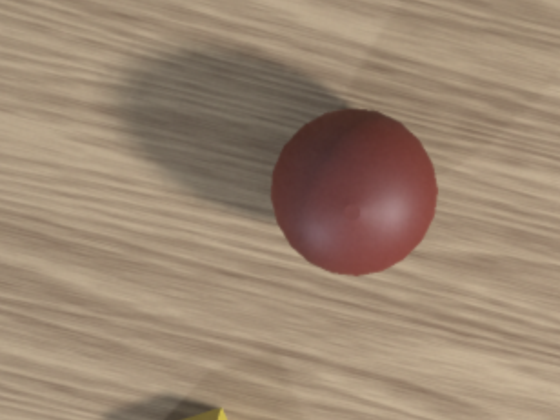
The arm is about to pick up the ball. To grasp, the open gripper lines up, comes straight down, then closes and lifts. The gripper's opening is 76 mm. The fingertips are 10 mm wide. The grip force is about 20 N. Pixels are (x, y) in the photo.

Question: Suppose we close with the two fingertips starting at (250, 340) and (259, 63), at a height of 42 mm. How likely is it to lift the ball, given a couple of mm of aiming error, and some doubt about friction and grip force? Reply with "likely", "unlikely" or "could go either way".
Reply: unlikely
